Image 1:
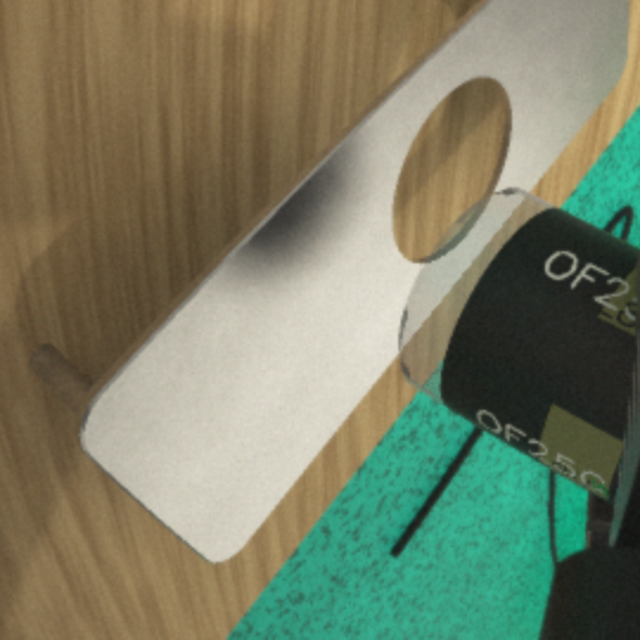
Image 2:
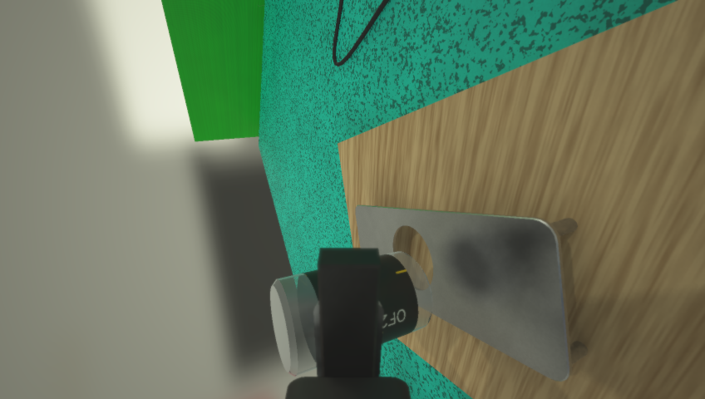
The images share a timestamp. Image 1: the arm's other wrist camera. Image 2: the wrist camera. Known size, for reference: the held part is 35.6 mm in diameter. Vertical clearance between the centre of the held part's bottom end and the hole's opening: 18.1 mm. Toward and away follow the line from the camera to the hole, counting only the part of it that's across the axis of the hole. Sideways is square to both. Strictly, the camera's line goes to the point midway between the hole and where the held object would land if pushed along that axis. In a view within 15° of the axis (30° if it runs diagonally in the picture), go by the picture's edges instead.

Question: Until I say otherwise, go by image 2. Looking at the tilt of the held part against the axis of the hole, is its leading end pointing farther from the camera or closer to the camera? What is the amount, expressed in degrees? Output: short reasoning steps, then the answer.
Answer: If it were straight, the held part would be seen about 60° from end-on
It's seen about 58° from end-on
Its rear end leans 60 - 58 = 2° closer to the camera, so its leading end points farther from the camera
=> 2 deg farther

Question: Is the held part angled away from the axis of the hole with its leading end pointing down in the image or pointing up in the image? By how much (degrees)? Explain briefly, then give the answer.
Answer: Leading end at (409, 288)
50 mm back along its center line: (307, 318)
If it were straight, that would be at (307, 324)
The difference has a component of 5.5 px up in the image
At about 2.65 px/mm, that's 5.5 / 2.65 = 2.1 mm
Its rear end leans asin(2.1 / 50) = 2° that way, so its leading end points down in the image
=> 2 deg down

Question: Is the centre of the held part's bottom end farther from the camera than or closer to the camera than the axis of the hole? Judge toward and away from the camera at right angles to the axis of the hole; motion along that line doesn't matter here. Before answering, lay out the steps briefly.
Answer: Image 2: leading end at (409, 288), hole at (411, 257)
Image 1: leading end at (461, 283), hole at (456, 171)
Let g be the gap along the axis, d the offset away from image 2's camera, and s the offset downward in image 2
s ≈ 14.1 mm
In image 2 it looks 5.1 mm out along the axis: 0.85 g + 0.53 d - 0.03 s = 5.1
In image 1 it looks 15.7 mm across the axis (down is positive): -0.98 d - 0.18 s = 15.7
Solving: g = 18.1 mm, d = -18.6 mm
=> closer

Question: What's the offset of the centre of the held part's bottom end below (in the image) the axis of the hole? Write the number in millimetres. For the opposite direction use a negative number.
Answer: 14.1
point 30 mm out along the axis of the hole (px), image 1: (598, 237)
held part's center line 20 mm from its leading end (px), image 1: (569, 344)
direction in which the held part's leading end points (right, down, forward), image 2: [0.90, -0.11, 0.43]
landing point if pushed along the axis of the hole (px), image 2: (439, 277)
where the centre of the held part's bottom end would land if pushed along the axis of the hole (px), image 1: (373, 237)
